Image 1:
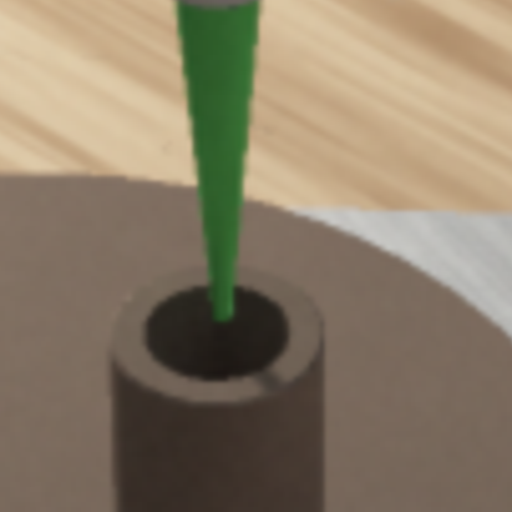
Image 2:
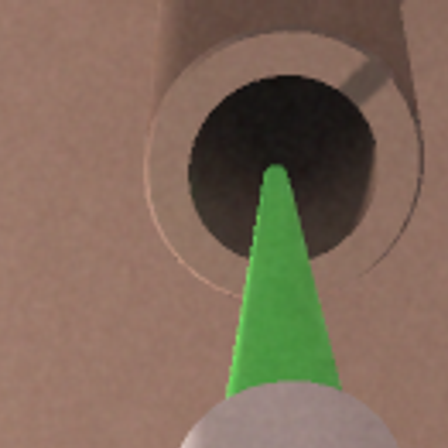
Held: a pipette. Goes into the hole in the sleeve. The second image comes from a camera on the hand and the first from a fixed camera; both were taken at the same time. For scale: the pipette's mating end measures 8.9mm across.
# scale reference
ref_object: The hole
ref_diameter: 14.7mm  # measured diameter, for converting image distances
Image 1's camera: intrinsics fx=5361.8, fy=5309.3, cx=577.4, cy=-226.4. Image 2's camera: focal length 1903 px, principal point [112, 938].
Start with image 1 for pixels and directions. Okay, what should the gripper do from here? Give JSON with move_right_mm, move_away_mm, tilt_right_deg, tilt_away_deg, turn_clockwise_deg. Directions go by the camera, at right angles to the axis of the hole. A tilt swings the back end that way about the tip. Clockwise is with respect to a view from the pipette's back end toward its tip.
{"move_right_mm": -0.6, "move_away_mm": -0.5, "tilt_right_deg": 0, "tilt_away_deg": 0, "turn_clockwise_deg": 0}
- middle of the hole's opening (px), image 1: [217, 332]
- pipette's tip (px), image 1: [222, 315]
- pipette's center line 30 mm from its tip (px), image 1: [219, 83]
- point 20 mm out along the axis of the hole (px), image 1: [215, 179]
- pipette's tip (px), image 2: [275, 176]
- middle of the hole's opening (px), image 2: [283, 173]
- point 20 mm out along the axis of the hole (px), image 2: [287, 290]
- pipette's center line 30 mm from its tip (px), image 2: [283, 366]
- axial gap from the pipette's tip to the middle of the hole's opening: 2 mm
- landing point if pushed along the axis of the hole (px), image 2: [275, 167]
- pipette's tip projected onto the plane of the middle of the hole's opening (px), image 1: [222, 328]
